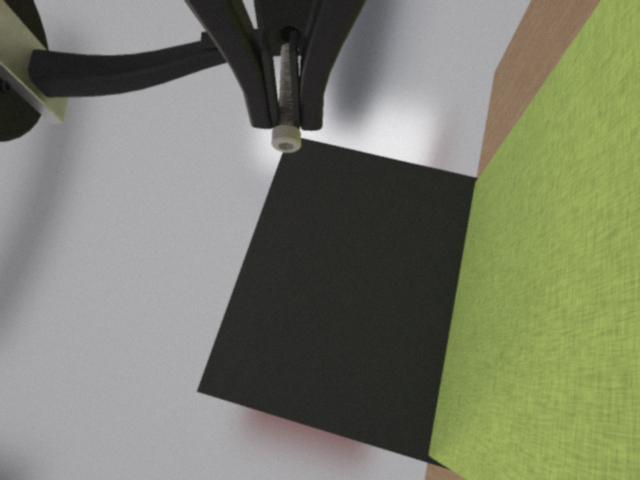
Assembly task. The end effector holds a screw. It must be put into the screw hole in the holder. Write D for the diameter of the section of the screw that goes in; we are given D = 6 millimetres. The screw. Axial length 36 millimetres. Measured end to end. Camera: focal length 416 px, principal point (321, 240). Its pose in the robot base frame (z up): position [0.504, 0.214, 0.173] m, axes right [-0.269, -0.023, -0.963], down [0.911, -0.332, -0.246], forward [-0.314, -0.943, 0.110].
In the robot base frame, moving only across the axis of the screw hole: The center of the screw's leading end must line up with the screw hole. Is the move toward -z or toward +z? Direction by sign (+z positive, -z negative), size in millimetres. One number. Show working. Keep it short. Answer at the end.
Move to the right ≈ -0.2 mm, along [-0.25, -0.13, -0.96]
Move away from the viewer ≈ 0.0 mm, along [0.03, -0.99, 0.13]
z: -0.2 × -0.96 + 0.0 × 0.13 = 0.2 mm
=> +0.2

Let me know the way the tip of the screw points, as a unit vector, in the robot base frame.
[-0.97, 0.06, 0.25]

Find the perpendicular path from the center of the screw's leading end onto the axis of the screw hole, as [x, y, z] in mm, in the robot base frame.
[0.0, 0.1, 0.2]

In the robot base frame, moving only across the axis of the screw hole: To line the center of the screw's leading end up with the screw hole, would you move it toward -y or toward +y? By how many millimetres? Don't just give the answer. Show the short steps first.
Move to the right ≈ -0.2 mm, along [-0.25, -0.13, -0.96]
Move away from the viewer ≈ 0.0 mm, along [0.03, -0.99, 0.13]
y: -0.2 × -0.13 + 0.0 × -0.99 = 0.0 mm
=> 0.0 mm

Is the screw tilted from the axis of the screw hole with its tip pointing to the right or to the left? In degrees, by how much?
0°

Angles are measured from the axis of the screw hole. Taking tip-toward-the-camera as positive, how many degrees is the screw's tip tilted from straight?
3 degrees
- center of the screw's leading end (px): (290, 49)
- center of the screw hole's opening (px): (290, 37)
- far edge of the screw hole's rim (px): (289, 45)
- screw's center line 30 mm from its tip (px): (286, 128)
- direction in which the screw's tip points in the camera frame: [0.01, -0.96, 0.27]
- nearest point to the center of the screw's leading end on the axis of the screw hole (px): (289, 49)
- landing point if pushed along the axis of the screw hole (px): (290, 37)
